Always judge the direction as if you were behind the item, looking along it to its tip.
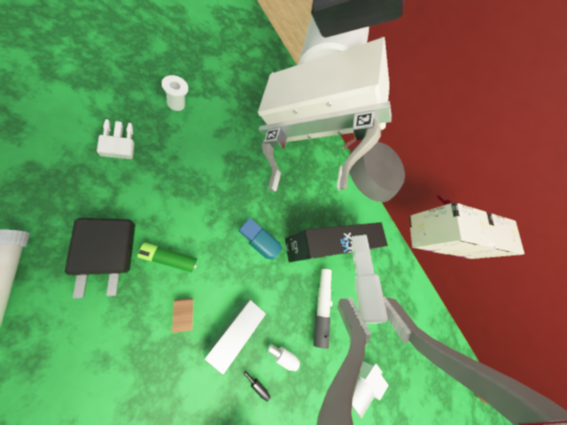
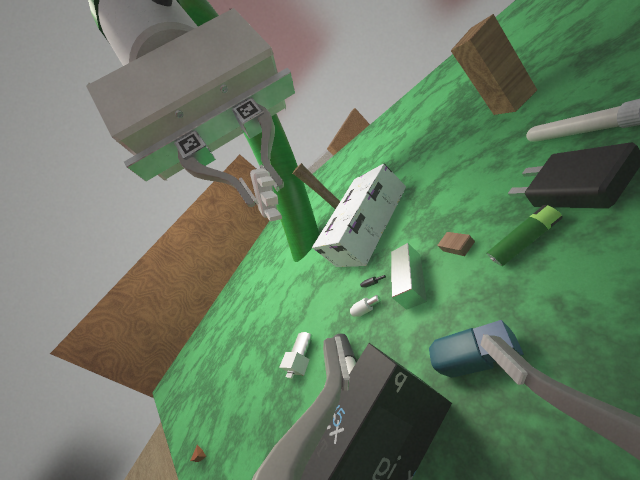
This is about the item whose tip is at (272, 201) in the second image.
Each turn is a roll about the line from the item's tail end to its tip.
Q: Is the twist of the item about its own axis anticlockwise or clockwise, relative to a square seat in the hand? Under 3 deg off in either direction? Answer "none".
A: anticlockwise
